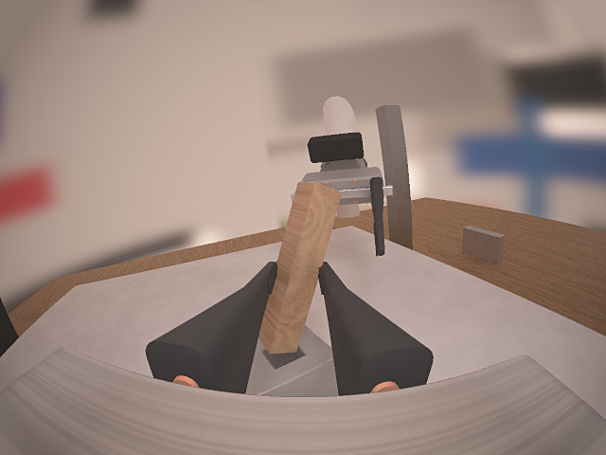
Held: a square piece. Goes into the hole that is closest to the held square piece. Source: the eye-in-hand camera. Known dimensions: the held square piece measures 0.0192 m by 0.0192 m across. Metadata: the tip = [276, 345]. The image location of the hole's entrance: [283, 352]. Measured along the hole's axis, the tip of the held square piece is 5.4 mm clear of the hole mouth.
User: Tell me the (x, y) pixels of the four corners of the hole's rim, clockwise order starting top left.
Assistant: [261, 349], [289, 337], [305, 354], [275, 368]
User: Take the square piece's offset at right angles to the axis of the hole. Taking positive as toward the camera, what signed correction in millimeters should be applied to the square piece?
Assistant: +2 mm
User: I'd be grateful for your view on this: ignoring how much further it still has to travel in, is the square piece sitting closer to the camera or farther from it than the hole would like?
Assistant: farther
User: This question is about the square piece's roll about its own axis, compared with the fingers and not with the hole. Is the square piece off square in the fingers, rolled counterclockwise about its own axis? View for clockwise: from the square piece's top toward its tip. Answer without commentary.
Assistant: yes
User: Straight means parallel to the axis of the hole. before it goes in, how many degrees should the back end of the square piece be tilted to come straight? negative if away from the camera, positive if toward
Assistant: +5.5°
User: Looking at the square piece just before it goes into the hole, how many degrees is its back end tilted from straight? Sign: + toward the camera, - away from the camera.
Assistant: -5.5°
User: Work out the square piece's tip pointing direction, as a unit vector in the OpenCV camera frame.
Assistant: [-0.26, 0.97, 0.05]
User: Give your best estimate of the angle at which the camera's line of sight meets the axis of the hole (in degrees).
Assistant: 48.9°
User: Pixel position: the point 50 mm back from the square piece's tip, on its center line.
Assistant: [295, 275]
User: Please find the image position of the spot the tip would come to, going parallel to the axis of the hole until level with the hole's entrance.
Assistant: [278, 351]
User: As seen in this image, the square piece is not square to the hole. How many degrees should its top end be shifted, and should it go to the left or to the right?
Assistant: 25.3 degrees, to the left
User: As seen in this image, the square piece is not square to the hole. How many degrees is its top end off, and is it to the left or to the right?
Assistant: 25.3 degrees, to the right
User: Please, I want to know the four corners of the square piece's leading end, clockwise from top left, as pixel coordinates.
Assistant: [259, 338], [282, 338], [294, 352], [269, 353]
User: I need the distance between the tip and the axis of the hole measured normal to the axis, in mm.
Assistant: 3 mm
